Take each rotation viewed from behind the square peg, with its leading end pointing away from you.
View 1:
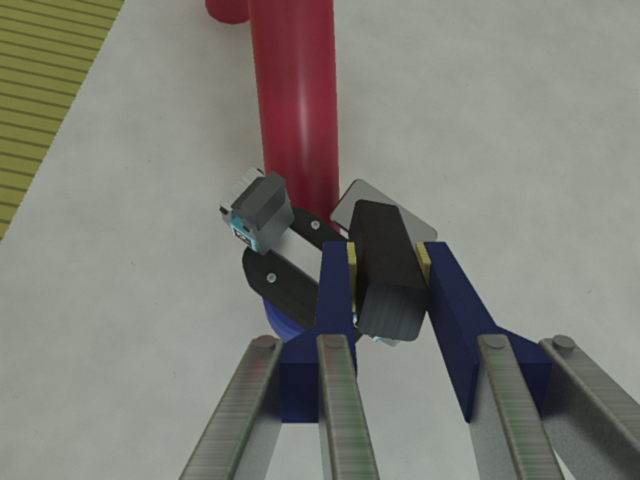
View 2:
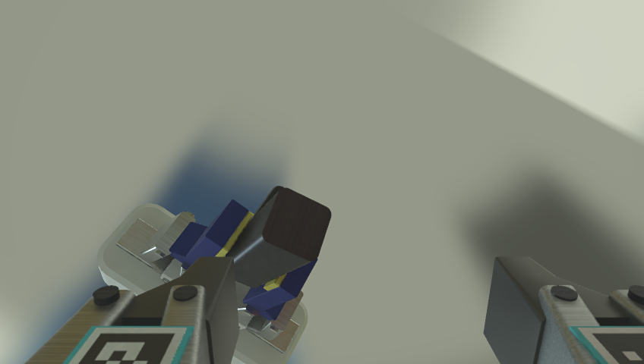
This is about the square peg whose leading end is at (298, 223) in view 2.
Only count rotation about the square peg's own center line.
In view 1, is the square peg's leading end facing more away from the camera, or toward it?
Away
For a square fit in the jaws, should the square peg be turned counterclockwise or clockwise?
Counterclockwise
